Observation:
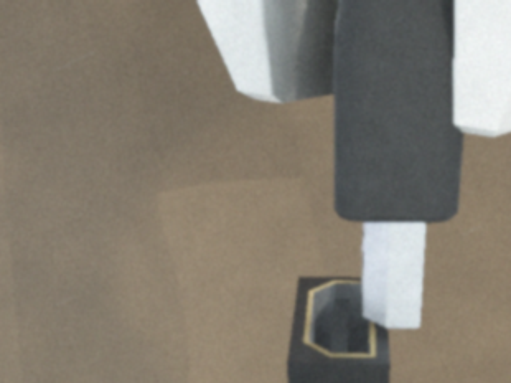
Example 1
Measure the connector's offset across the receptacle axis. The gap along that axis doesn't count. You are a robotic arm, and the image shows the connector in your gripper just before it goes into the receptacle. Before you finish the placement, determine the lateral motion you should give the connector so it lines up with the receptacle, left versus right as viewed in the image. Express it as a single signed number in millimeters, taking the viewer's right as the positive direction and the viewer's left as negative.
-4.0 mm
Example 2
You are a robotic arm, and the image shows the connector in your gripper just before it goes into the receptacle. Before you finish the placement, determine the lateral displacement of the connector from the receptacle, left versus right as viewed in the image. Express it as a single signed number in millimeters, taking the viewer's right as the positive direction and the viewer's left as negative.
+4.0 mm
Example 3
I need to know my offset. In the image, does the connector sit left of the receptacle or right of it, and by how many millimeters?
Right of it, 4.0 mm
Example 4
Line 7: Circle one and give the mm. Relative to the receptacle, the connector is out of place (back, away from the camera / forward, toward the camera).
Back, away from the camera, 3.5 mm
